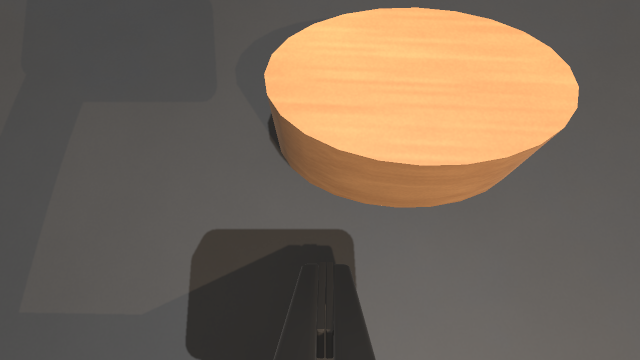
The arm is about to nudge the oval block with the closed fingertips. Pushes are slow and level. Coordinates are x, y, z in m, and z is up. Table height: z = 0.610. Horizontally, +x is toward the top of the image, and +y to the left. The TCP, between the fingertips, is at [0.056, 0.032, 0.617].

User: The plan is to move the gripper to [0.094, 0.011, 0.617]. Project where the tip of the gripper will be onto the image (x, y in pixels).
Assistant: [392, 146]

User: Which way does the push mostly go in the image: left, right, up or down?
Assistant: up

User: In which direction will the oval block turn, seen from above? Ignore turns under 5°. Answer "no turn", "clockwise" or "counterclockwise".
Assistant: no turn
